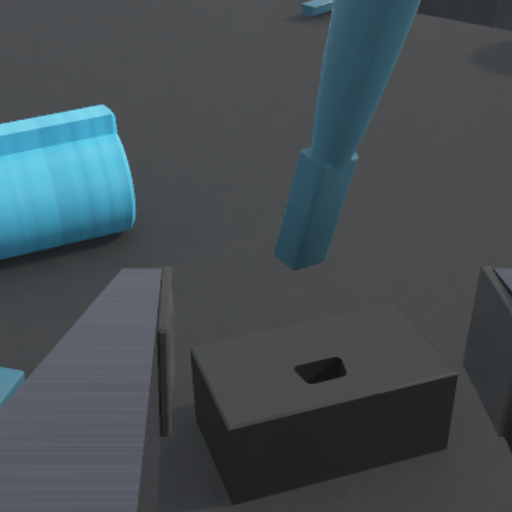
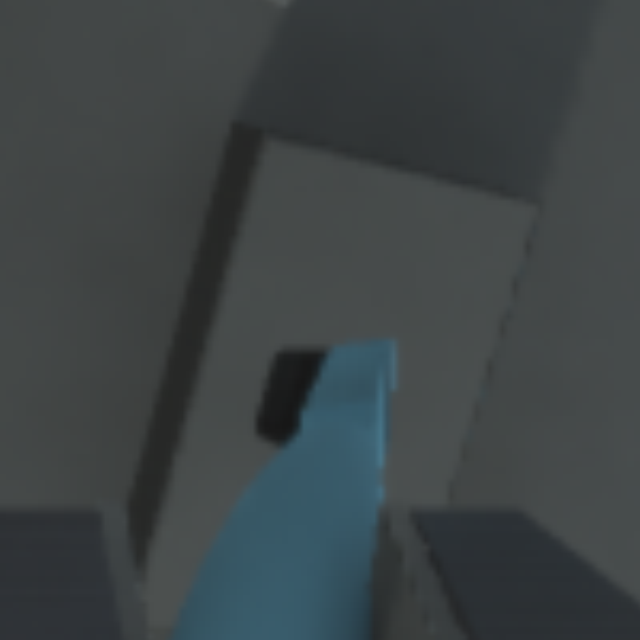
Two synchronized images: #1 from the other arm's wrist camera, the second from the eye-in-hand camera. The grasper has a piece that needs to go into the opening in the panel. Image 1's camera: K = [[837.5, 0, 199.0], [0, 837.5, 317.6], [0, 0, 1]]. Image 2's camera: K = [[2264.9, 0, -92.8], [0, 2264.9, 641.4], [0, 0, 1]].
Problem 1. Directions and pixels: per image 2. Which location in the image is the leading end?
(358, 392)
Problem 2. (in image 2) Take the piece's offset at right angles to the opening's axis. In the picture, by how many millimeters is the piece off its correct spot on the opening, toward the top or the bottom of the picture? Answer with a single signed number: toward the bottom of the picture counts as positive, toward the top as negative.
-5 mm
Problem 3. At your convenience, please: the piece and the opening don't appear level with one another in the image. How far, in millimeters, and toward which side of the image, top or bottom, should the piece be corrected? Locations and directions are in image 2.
Toward the bottom, 5 mm
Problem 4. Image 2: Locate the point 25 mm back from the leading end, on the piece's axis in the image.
(327, 487)
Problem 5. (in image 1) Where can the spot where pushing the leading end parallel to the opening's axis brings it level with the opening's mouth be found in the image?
(299, 380)
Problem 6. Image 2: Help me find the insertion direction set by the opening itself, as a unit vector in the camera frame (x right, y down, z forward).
[0.00, -0.27, 0.96]
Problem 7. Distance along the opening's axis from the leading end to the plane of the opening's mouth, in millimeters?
24 mm
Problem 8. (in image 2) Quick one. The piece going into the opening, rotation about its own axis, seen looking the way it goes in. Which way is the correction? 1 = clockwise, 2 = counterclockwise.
1
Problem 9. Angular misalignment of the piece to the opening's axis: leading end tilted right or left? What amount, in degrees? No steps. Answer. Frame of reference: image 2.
Right, 15.0 deg
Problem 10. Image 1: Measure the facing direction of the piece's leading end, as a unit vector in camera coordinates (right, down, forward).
[-0.13, 0.68, 0.72]
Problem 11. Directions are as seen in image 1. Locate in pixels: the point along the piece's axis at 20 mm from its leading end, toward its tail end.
(333, 148)
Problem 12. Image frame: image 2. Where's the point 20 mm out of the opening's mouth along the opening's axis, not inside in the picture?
(344, 446)
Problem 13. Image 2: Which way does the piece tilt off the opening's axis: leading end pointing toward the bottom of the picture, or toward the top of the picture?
Up
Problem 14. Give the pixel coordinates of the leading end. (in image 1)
(301, 257)
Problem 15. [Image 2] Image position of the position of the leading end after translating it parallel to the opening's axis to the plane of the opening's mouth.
(298, 341)
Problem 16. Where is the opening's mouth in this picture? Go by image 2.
(297, 399)
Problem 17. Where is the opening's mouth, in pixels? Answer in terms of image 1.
(321, 370)
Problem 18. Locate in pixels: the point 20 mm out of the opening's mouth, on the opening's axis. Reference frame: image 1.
(325, 271)
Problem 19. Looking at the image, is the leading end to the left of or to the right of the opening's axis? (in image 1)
Left
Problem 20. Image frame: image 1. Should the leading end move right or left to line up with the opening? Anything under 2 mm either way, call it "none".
Right
